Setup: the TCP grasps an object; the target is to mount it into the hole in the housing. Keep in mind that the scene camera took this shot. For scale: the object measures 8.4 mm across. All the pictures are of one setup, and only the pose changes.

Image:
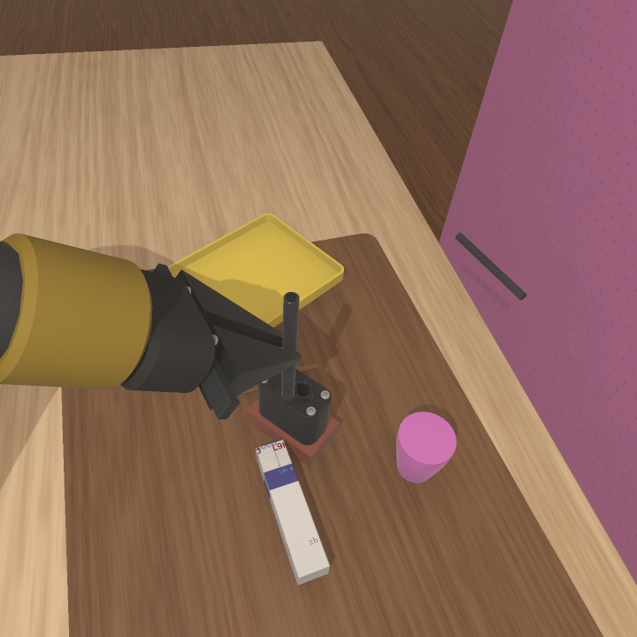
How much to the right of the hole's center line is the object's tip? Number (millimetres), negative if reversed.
-9.7
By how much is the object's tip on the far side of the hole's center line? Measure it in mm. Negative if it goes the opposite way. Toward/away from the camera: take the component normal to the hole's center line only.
-5.1
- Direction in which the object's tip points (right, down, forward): [-0.07, 0.65, 0.76]
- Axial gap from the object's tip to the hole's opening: 0.2 mm

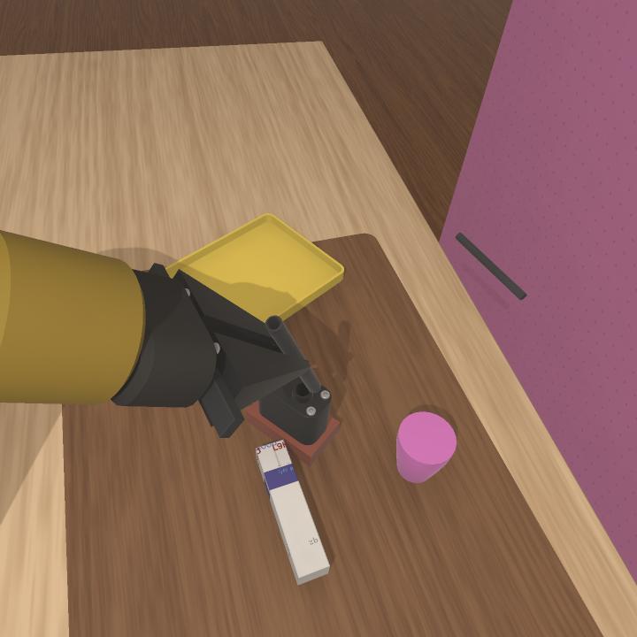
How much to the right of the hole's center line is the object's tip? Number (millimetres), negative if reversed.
7.4
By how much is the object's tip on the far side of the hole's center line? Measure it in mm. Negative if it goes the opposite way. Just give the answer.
-11.1
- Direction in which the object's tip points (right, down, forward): [0.19, 0.42, 0.89]
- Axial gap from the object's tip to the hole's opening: 21.3 mm

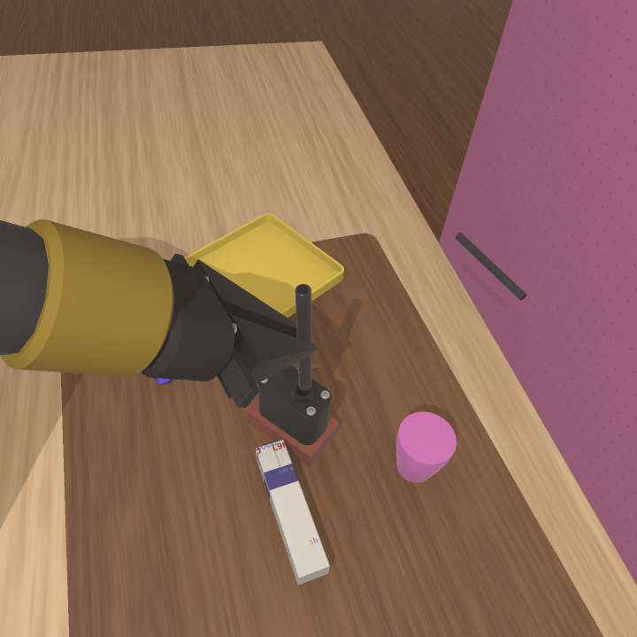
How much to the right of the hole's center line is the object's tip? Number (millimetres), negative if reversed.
1.3
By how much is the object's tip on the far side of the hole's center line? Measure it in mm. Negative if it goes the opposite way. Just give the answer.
0.8
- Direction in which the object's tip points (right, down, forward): [-0.01, 0.62, 0.78]
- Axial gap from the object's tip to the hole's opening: 3.9 mm

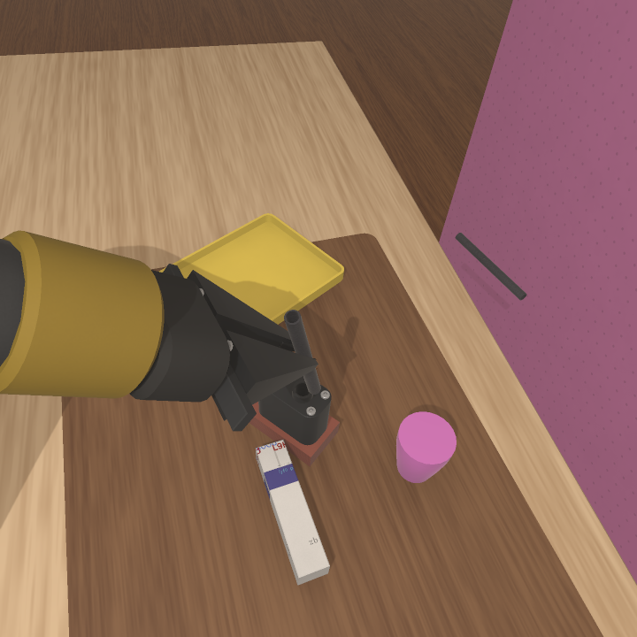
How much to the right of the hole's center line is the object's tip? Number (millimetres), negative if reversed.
7.4
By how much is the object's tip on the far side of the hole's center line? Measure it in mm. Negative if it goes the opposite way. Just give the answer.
-6.6
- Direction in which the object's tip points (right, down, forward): [0.10, 0.48, 0.87]
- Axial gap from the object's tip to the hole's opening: 12.7 mm

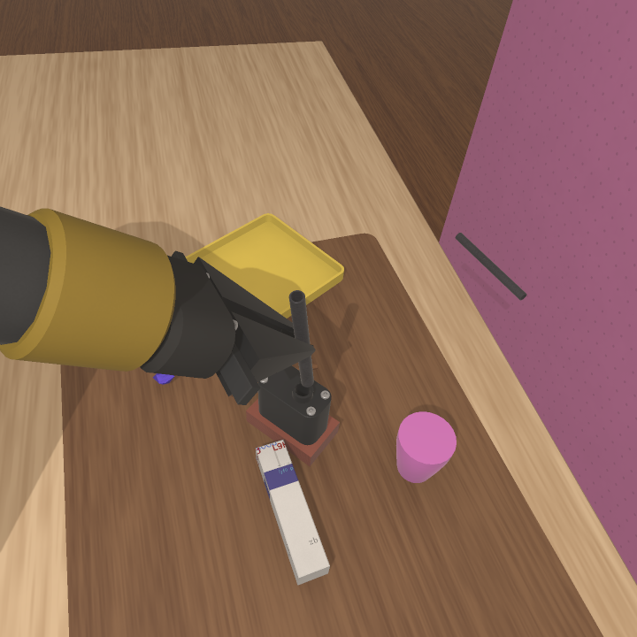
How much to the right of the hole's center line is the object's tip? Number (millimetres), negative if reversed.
2.6
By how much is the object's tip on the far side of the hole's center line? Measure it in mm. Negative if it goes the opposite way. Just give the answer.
2.8
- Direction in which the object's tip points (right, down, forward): [0.04, 0.56, 0.83]
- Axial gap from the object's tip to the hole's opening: 5.6 mm

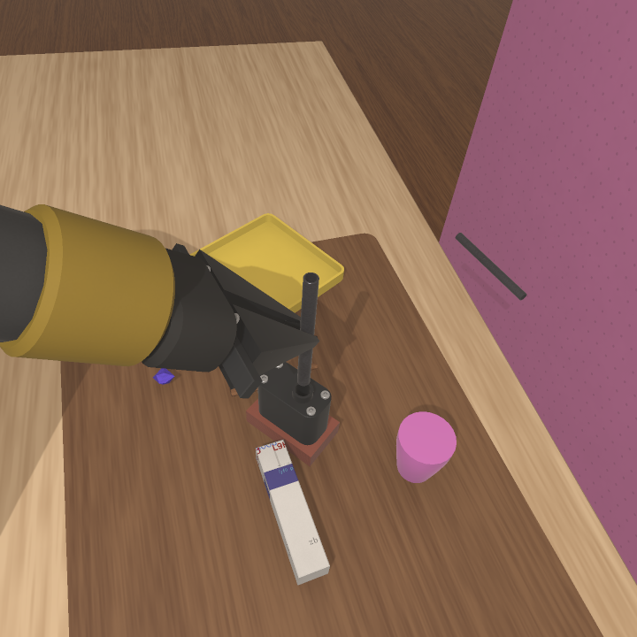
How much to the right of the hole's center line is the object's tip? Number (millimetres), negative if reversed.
0.0
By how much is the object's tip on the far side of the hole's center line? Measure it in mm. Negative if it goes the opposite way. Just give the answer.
0.0
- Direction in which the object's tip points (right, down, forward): [-0.07, 0.65, 0.76]
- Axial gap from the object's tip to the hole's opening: 10.4 mm

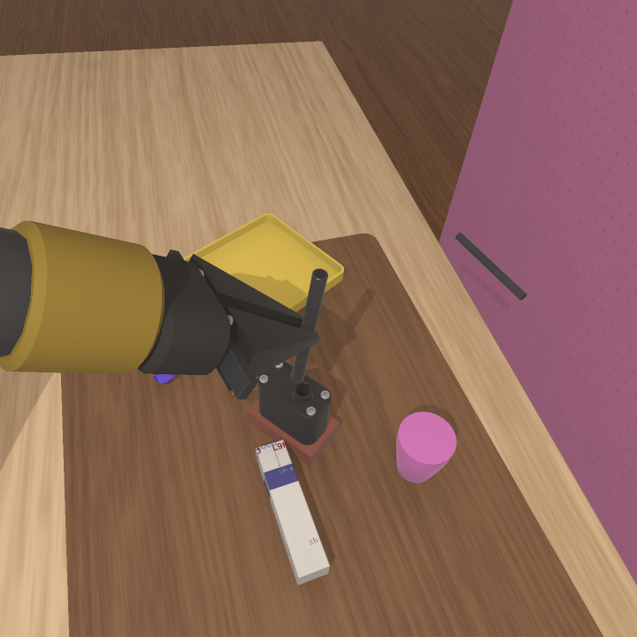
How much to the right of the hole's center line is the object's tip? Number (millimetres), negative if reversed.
-4.1
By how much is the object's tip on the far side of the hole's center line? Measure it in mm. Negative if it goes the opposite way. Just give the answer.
0.8
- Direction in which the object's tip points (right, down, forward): [-0.16, 0.65, 0.75]
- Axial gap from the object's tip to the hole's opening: 11.9 mm

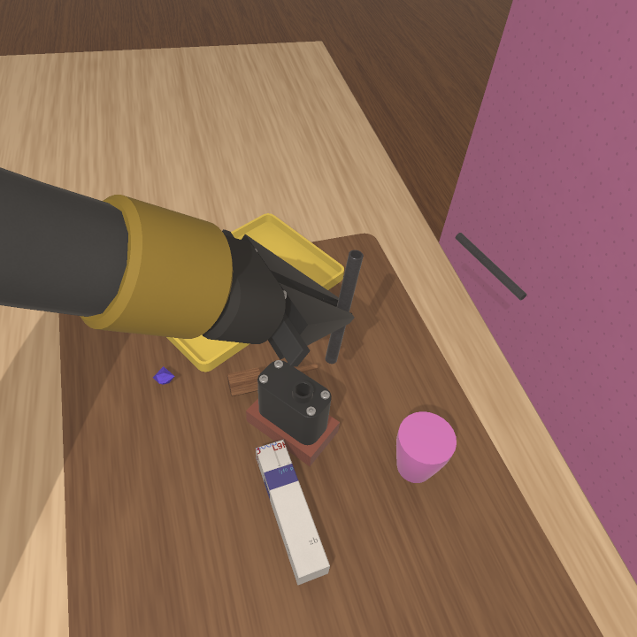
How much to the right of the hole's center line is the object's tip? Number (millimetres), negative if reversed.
16.9
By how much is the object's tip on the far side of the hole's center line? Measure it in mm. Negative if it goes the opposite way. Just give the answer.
25.7
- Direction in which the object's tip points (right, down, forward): [-0.13, 0.67, 0.73]
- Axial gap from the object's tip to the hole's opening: 2.1 mm
